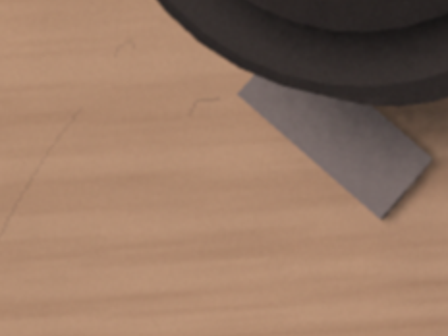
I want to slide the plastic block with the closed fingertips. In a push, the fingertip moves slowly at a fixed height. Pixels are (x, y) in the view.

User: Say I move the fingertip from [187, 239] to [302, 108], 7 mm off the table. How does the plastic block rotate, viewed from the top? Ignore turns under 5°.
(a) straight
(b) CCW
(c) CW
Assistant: c
